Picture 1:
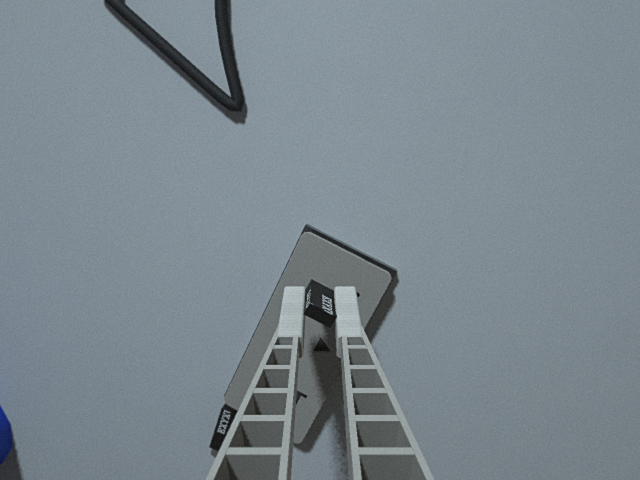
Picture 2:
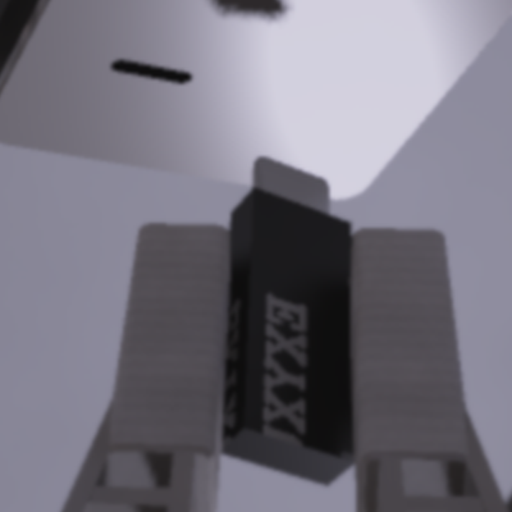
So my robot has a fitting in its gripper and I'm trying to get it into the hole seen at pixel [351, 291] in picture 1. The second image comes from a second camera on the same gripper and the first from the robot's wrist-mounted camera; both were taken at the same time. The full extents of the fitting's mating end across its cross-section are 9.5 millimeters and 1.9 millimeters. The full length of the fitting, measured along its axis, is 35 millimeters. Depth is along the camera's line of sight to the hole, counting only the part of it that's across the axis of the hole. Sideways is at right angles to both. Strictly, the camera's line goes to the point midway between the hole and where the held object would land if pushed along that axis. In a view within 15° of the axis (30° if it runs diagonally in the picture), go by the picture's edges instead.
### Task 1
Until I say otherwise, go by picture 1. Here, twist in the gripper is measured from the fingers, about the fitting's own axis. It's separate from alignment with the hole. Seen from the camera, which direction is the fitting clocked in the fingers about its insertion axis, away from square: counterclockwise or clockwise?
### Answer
clockwise
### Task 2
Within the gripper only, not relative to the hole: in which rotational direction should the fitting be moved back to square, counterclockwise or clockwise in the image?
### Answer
Counterclockwise
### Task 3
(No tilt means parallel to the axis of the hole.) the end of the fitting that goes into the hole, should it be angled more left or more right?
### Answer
right
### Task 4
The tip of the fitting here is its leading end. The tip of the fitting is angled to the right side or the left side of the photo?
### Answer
It is angled to the left side.
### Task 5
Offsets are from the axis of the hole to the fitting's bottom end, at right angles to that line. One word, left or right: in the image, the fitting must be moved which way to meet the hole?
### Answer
right
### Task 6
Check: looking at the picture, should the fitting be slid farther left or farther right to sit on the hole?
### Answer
Farther right
